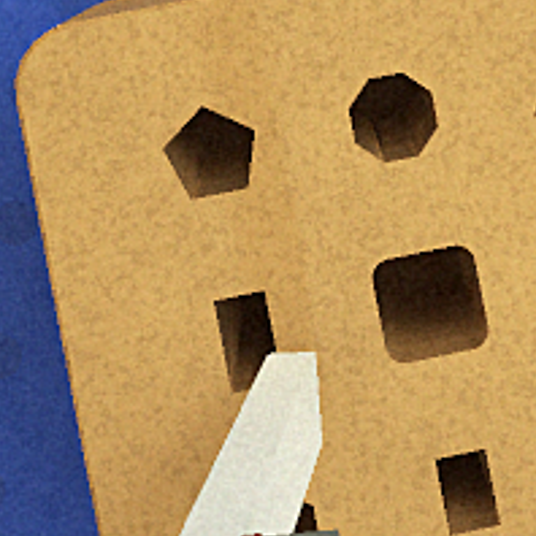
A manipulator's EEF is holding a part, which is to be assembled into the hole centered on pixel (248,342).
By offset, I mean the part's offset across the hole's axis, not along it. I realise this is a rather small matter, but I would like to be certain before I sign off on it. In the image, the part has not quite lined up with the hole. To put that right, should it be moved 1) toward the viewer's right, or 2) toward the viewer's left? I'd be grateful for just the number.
2

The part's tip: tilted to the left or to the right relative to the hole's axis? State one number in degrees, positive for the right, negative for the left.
7

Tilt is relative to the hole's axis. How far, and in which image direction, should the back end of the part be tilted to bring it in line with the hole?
7° to the right

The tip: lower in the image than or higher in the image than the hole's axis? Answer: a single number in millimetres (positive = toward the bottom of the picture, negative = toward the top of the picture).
5.4

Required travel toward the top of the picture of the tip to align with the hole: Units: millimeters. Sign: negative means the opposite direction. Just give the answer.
5.4

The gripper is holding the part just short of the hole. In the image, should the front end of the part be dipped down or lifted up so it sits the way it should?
down

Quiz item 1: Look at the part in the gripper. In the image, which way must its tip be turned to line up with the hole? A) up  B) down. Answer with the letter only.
B

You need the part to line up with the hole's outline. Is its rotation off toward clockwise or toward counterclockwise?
It's off toward clockwise.

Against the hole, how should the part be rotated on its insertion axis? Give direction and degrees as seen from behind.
Anticlockwise 7°
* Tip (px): [295, 398]
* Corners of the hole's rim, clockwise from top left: [213, 300], [264, 290], [282, 383], [231, 393]
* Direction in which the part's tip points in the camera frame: [0.09, 0.01, 1.00]

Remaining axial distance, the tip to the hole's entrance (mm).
Hard to tell when looking along the axis: probably 0 to 17 mm. A look from the side would settle it.
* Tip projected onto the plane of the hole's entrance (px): [295, 388]
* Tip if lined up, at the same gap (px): [247, 350]
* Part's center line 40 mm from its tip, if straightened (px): [293, 514]
